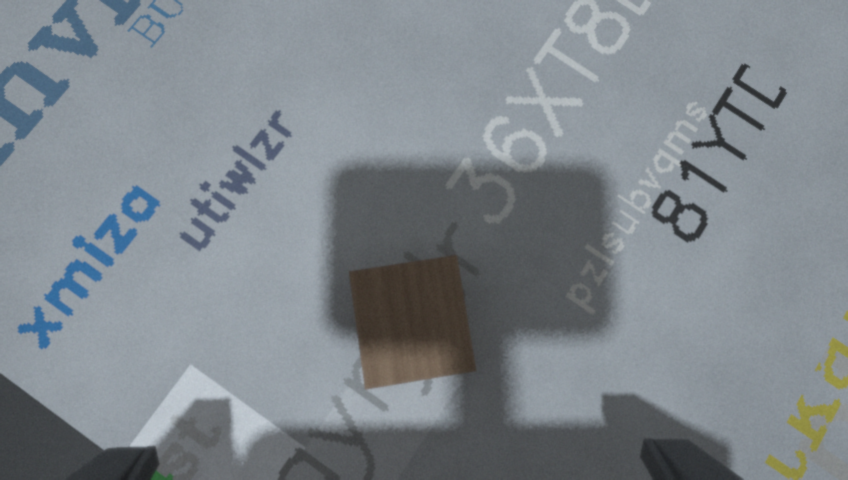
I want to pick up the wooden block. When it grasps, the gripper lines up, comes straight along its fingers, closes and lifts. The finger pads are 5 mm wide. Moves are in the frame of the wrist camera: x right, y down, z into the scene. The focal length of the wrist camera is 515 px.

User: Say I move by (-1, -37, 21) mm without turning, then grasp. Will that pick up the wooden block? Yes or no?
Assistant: No
